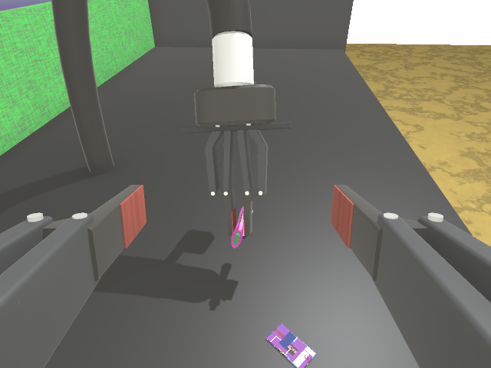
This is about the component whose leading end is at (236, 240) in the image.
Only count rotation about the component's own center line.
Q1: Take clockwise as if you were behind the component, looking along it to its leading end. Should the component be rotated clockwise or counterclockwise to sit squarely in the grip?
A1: Clockwise
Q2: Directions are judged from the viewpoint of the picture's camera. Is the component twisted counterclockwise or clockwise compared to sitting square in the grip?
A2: Clockwise
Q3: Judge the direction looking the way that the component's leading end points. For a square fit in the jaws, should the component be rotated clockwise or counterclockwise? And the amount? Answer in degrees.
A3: Clockwise, 19.4 deg
